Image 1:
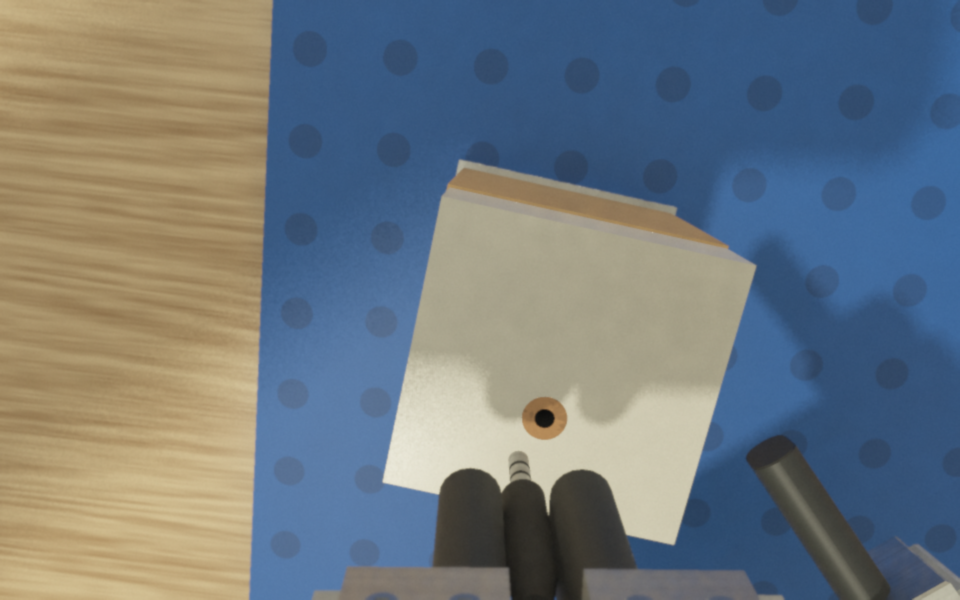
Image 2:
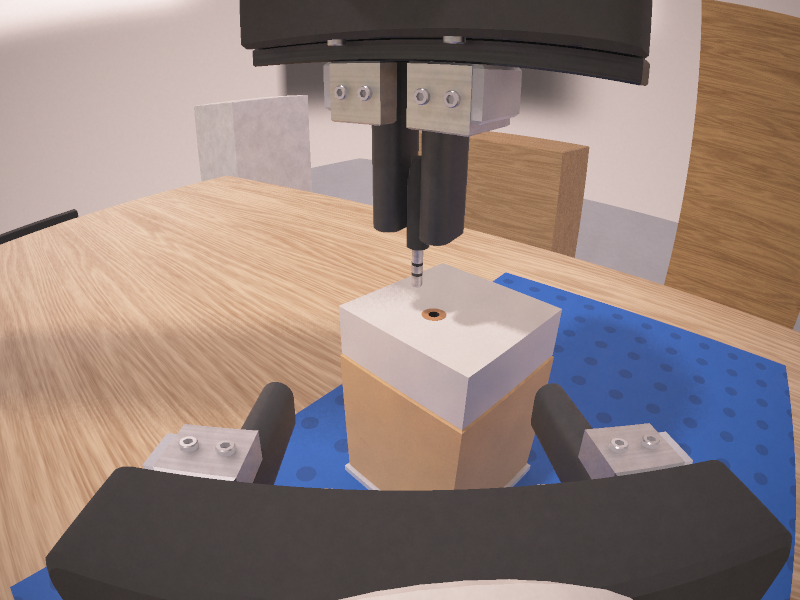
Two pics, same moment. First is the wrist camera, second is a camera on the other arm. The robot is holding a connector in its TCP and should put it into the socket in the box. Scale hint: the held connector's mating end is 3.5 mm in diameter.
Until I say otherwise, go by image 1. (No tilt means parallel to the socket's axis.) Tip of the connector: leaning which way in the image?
Left

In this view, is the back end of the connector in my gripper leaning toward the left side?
No

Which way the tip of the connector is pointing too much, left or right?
It points too much to the left.

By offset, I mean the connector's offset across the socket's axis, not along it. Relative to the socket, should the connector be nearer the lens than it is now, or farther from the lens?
Nearer

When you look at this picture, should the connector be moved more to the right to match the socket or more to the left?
right

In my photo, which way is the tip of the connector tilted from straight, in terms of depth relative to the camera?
Toward the camera

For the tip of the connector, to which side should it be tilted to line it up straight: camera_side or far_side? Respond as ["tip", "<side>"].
["tip", "far_side"]
